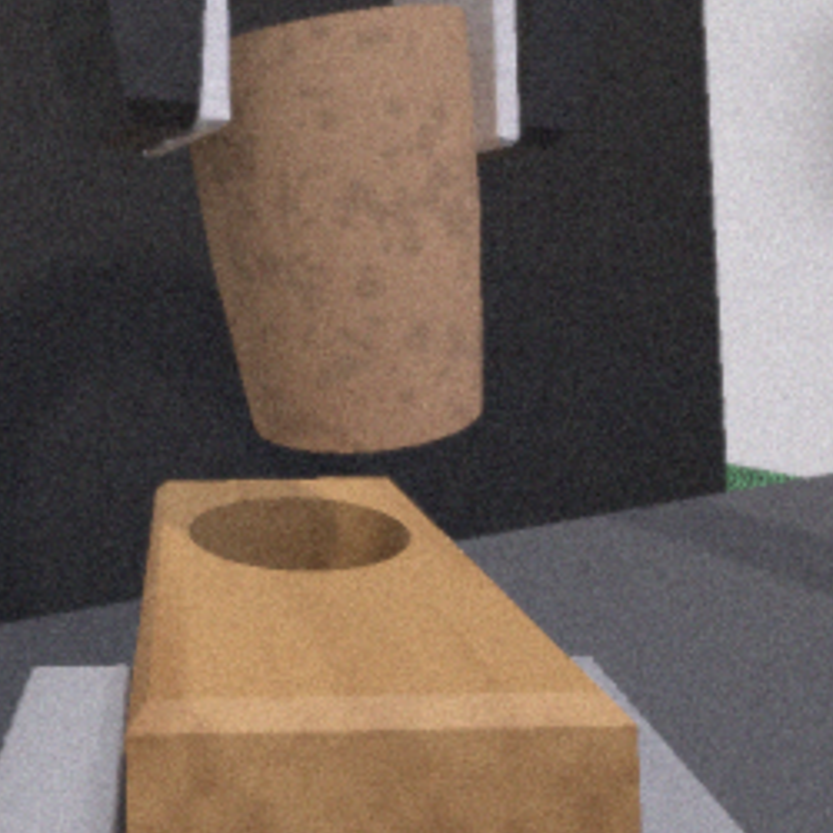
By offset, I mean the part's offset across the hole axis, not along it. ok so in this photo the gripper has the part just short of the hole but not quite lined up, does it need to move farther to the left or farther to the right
farther to the left
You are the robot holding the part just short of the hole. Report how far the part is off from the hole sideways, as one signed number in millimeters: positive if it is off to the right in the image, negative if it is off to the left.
+5.9 mm
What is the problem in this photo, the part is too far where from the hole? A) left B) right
B
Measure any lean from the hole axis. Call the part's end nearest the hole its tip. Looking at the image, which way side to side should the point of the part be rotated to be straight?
Left
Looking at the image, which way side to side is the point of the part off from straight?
Right
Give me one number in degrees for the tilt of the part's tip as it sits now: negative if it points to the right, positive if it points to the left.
-6°
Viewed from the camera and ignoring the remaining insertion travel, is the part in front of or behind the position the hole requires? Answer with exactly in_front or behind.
in_front
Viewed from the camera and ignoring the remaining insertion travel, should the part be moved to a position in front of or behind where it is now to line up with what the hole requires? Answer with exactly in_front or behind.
behind
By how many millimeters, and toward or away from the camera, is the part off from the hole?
11.5 mm toward the camera.
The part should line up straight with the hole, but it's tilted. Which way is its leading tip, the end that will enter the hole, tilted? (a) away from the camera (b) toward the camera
a
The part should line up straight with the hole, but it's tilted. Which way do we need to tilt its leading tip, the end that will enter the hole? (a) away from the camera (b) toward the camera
b
